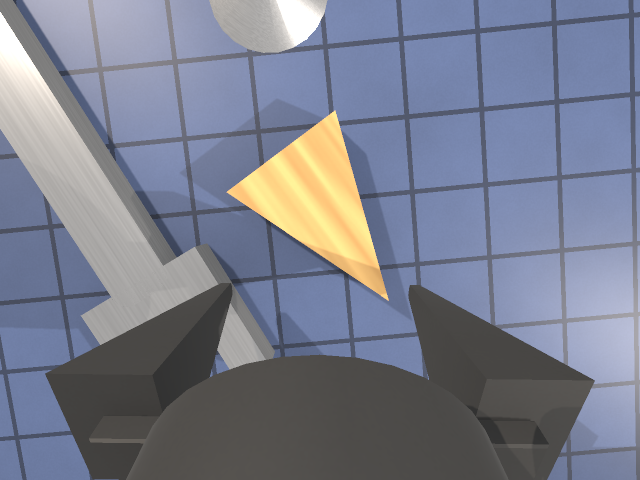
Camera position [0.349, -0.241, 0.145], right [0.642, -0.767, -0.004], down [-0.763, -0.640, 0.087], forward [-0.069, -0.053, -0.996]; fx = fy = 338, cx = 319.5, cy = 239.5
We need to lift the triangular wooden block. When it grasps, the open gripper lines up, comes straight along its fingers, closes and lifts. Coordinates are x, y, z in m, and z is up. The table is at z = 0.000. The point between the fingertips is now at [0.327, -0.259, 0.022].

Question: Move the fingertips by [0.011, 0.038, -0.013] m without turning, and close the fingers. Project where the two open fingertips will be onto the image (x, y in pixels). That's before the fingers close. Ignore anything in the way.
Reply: [182, 201] and [346, 203]

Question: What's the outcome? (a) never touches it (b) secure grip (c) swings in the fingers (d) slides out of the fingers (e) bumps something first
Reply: e
